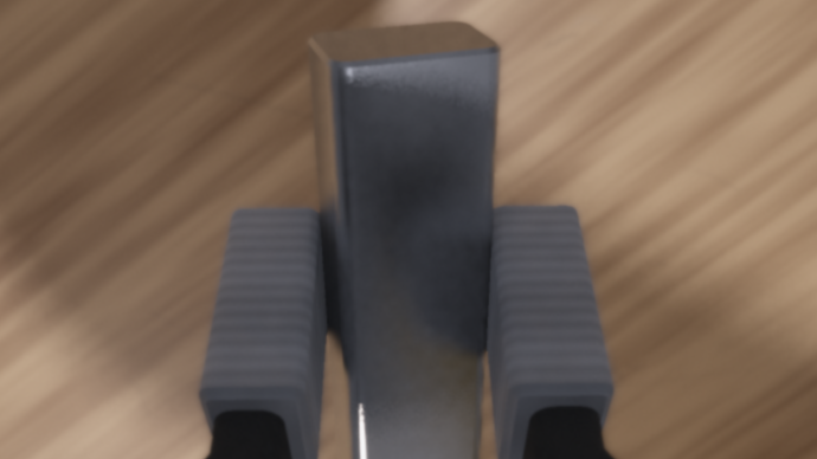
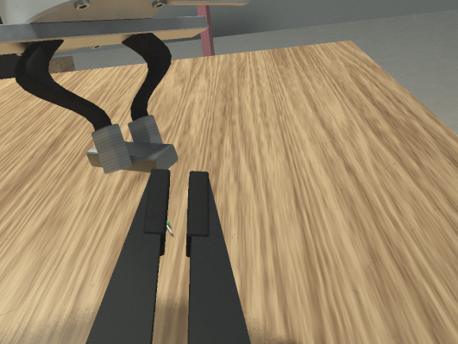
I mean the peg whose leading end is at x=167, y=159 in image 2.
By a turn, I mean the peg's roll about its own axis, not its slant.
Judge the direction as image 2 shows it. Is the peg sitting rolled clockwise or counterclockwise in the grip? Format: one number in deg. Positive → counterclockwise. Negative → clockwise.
+17
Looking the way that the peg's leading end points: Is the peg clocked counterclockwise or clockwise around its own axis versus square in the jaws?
Clockwise
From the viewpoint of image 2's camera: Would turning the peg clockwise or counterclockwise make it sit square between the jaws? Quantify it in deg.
Clockwise, 17°
